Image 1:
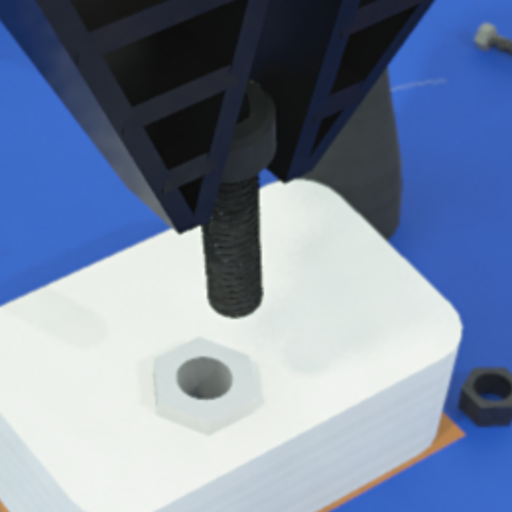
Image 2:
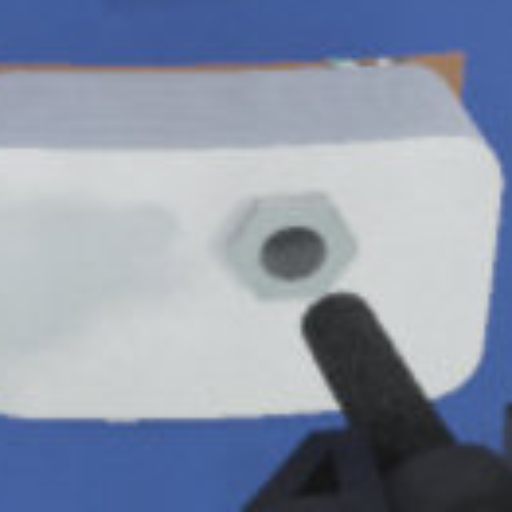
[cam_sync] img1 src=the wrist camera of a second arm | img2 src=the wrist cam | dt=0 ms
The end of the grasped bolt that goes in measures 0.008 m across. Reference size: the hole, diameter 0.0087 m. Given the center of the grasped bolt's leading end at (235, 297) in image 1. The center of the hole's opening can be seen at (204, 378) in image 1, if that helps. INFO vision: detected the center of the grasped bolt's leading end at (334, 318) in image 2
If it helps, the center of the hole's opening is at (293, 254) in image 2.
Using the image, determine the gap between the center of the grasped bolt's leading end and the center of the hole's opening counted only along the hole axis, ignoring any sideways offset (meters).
0.024 m

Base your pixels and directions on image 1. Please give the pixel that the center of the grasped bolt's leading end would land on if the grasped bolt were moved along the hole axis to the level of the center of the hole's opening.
(225, 409)

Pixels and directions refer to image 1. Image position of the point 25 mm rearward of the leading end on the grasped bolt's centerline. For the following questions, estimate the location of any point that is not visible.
(227, 169)

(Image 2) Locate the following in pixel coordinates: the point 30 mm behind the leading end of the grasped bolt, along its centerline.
(440, 498)

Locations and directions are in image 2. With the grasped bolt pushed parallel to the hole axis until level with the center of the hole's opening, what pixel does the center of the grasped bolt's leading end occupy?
(302, 210)

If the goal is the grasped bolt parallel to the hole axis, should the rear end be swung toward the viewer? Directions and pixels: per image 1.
no

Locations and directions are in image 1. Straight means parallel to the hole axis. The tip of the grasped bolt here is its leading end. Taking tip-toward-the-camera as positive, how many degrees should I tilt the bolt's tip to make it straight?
6 degrees

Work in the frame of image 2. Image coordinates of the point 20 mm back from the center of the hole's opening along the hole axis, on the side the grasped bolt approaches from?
(317, 345)

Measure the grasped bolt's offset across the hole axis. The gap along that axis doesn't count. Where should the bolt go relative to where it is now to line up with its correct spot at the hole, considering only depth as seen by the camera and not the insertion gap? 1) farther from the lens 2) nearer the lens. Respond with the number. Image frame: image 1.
1

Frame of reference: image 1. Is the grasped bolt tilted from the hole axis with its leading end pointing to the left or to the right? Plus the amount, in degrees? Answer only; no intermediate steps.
right, 6°

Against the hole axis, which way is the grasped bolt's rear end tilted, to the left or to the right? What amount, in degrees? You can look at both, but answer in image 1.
left, 6°

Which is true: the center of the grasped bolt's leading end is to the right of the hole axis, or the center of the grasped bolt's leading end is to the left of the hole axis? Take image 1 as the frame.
right

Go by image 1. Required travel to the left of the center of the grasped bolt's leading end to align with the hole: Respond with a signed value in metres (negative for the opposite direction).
0.004

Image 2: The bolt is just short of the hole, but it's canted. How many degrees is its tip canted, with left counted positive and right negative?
+8°

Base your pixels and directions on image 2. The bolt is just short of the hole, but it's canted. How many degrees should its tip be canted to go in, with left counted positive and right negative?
-8°
